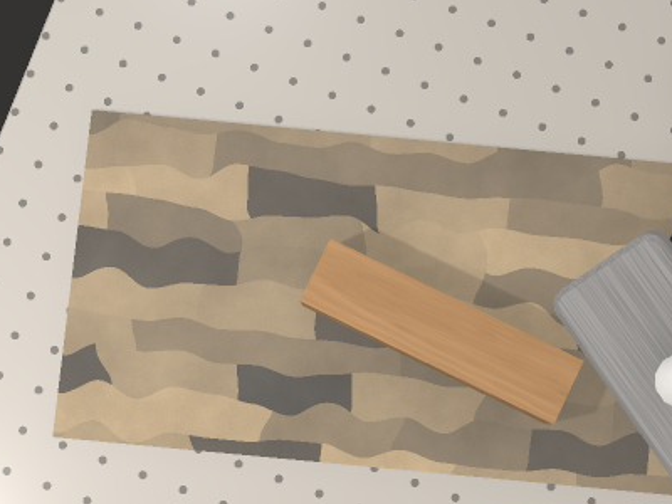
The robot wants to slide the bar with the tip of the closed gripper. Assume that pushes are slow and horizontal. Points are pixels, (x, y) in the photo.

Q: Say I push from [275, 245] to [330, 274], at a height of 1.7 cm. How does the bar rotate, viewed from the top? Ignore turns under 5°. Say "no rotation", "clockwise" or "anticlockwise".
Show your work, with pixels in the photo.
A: In the photo, it goes mostly right.
The center of mass is at [439, 332].
The push's line passes through the center of mass.
Pushing right, through the center of mass, slides it with almost no turn.
Answer: no rotation
